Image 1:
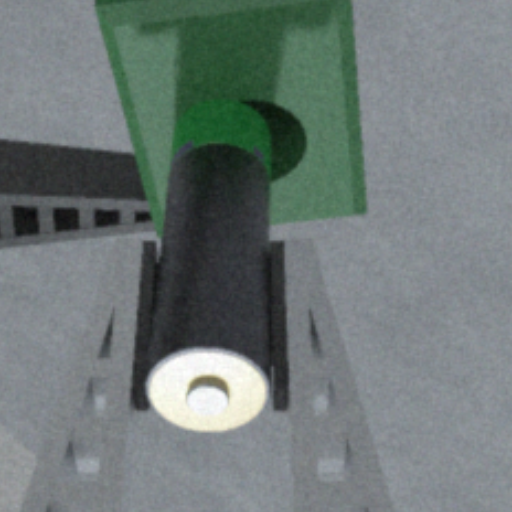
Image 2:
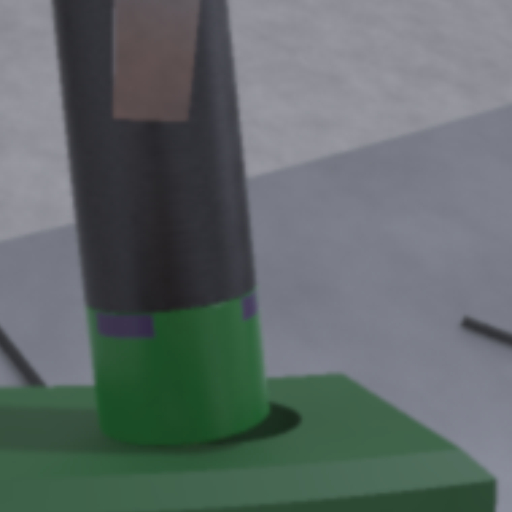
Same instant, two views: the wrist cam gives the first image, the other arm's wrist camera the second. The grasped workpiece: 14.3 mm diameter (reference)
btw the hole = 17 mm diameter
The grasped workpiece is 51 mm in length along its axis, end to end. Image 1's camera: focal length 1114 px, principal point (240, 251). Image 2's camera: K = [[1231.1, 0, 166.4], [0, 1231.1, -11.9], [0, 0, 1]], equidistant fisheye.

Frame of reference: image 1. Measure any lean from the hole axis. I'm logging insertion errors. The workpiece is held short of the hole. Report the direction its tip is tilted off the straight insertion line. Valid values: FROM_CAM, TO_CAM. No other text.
FROM_CAM
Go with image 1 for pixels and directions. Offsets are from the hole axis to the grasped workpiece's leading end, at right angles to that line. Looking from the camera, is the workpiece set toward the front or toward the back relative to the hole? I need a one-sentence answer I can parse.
It is set toward the front.
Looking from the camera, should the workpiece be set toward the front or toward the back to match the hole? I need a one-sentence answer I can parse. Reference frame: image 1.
It should be set toward the back.
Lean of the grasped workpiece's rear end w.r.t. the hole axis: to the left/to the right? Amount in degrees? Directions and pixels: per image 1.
2.5° left
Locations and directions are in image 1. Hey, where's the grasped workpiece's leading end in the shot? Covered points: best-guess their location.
(221, 138)
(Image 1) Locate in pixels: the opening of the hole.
(250, 144)
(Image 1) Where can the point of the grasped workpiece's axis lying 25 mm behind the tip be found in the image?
(215, 249)
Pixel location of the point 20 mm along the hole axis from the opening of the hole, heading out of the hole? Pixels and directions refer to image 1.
(255, 241)
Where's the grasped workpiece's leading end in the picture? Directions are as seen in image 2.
(184, 421)
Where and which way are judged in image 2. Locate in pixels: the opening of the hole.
(204, 418)
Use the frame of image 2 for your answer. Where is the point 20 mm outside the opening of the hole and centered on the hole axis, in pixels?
(205, 192)
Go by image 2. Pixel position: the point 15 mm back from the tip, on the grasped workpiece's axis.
(165, 248)
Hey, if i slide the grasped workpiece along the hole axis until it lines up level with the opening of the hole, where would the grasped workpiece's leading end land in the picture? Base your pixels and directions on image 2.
(184, 431)
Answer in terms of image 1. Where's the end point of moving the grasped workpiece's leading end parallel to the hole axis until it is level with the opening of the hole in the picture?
(221, 134)
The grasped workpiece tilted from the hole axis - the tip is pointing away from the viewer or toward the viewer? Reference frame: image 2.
Away
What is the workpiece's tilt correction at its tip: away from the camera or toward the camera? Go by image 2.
The tip needs 3.1° toward the camera.
